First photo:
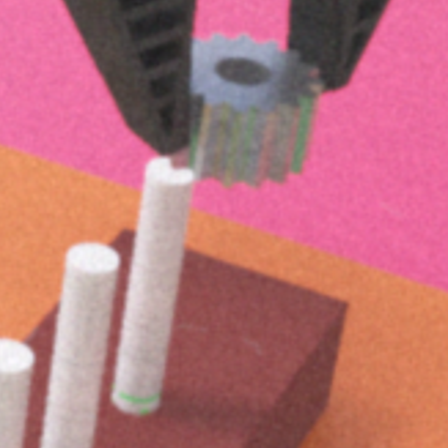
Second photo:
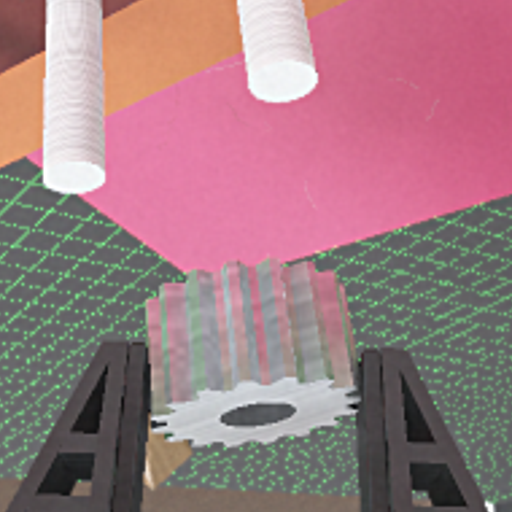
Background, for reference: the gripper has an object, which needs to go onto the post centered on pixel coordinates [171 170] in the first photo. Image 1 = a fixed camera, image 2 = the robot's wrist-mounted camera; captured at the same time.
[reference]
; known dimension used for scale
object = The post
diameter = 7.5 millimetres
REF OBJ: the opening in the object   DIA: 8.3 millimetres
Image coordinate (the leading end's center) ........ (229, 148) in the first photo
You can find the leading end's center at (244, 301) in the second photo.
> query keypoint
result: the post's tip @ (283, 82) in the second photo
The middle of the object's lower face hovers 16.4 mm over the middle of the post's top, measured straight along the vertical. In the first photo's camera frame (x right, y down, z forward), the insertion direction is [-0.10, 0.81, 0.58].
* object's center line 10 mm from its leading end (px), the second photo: (255, 389)
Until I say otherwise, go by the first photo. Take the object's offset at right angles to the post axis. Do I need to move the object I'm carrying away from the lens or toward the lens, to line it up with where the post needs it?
I need to move it away from the lens.
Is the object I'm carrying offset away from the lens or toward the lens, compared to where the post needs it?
It's offset toward the lens.
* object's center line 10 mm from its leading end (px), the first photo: (239, 88)
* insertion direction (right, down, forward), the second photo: [-0.11, -0.79, 0.60]
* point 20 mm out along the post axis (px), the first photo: (189, 56)
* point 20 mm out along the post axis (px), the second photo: (311, 248)
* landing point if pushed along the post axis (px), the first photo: (213, 242)
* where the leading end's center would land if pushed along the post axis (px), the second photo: (230, 178)
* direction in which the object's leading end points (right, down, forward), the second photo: [-0.11, -0.79, 0.60]
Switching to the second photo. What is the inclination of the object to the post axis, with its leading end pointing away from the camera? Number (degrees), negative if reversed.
0
